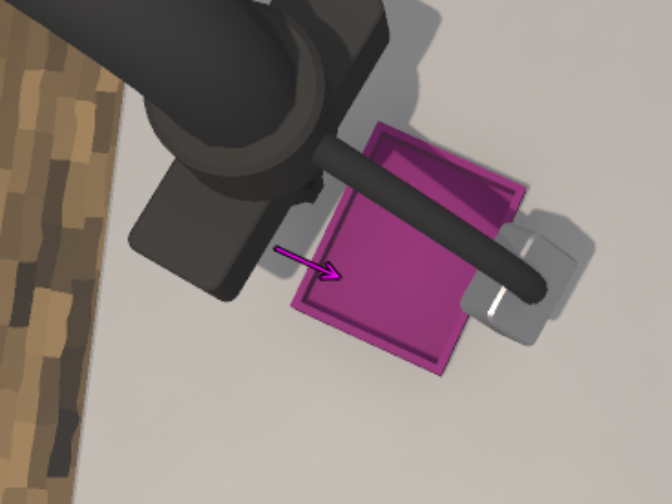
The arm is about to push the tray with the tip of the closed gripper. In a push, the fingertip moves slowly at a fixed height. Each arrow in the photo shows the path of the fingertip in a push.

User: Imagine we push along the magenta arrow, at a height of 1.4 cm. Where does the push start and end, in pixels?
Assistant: From (276, 248) to (337, 276)

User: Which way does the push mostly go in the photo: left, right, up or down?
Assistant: right

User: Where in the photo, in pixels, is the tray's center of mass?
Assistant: (410, 249)

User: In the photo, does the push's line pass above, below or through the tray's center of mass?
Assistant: Below it

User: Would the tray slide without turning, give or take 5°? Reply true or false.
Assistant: false
